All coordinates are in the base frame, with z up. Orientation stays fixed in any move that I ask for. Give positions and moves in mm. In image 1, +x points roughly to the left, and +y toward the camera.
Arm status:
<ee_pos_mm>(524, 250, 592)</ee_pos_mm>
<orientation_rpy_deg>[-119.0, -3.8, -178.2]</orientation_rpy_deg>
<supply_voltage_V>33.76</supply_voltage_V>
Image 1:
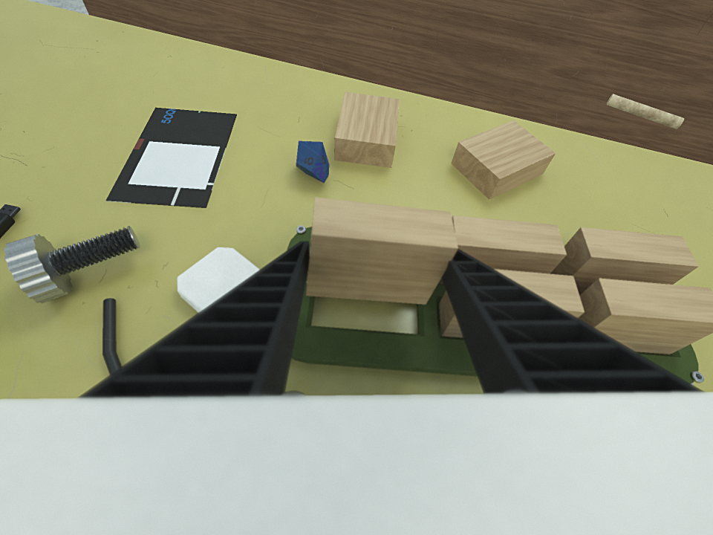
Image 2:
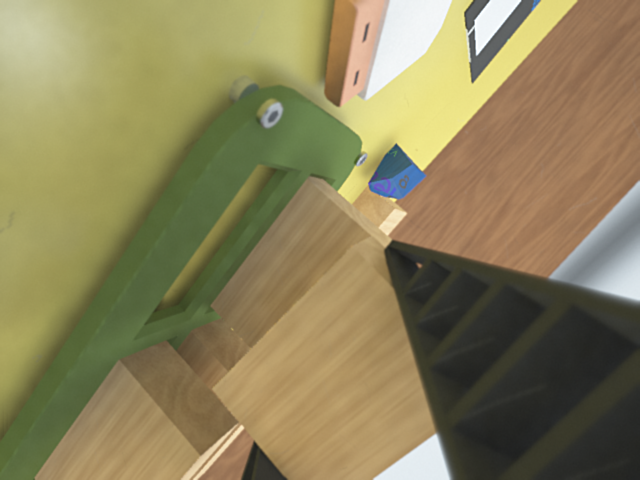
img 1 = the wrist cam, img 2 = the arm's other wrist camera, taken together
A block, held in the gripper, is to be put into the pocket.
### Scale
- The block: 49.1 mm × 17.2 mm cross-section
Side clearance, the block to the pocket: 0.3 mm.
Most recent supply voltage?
33.76 V
